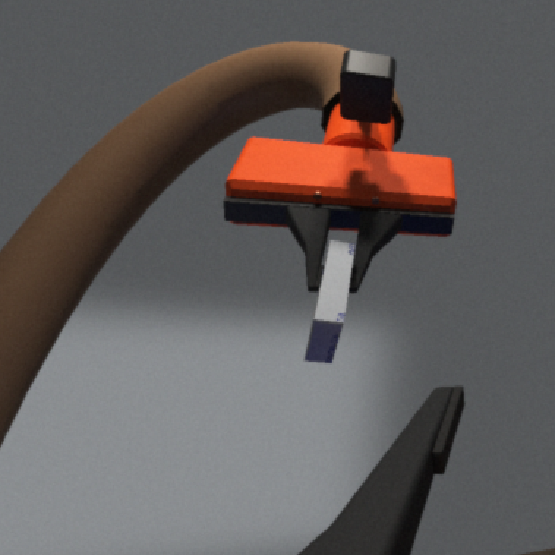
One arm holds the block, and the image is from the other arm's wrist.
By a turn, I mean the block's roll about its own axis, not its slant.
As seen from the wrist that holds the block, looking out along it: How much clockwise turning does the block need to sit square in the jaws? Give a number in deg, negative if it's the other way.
9

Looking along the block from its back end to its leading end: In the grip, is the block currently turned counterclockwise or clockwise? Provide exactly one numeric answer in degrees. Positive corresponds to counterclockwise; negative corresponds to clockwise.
9

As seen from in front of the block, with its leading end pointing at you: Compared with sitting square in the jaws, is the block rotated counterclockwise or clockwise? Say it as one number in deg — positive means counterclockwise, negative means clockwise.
-9

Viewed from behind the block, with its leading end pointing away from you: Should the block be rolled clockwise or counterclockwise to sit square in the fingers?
Clockwise
